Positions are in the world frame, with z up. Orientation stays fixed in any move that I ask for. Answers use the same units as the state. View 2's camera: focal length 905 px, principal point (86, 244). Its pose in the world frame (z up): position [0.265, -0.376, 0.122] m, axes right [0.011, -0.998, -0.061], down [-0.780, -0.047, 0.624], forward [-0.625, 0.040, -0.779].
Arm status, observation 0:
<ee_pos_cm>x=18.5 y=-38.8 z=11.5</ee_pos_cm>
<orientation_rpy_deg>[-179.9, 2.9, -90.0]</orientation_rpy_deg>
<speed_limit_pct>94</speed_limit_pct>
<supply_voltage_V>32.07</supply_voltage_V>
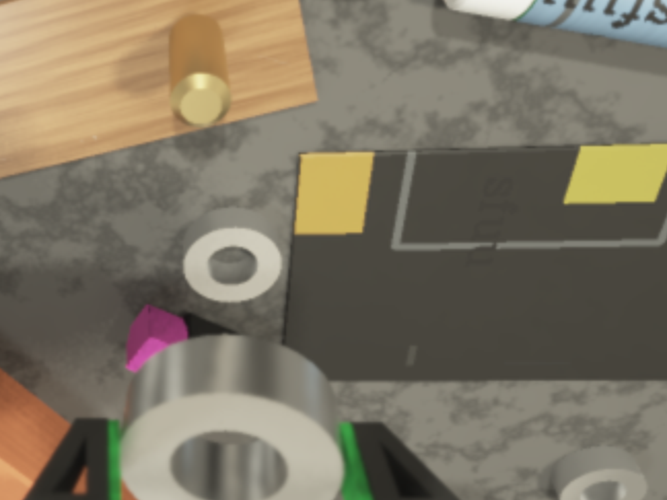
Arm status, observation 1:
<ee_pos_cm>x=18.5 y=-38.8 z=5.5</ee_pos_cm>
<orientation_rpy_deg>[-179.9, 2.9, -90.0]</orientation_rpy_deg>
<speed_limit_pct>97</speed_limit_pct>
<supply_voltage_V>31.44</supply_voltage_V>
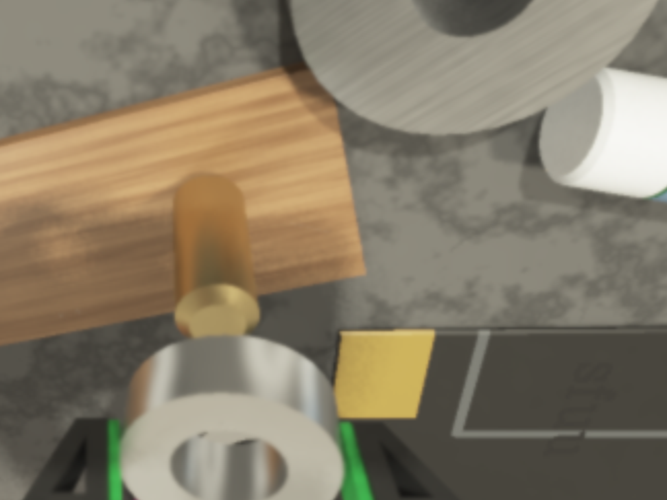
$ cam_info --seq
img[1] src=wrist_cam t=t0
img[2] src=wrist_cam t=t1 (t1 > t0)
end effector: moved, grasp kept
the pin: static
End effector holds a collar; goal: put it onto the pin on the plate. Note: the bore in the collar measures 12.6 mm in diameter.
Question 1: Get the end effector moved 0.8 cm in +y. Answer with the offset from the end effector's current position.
x=0.0 y=0.8 z=0.0
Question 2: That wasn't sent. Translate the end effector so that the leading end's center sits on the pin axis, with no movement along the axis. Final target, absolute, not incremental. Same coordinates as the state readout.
x=17.9 y=-38.8 z=5.5
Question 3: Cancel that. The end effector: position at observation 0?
x=18.5 y=-38.8 z=11.5
